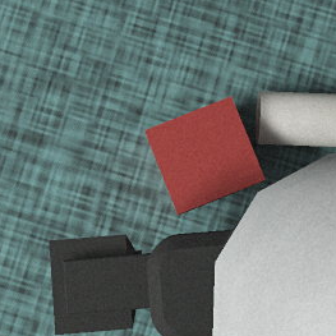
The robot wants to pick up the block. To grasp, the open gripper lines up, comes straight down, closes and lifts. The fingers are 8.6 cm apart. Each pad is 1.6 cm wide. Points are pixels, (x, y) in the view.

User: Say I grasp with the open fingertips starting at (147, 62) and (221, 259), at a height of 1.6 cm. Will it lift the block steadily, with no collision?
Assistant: Yes.
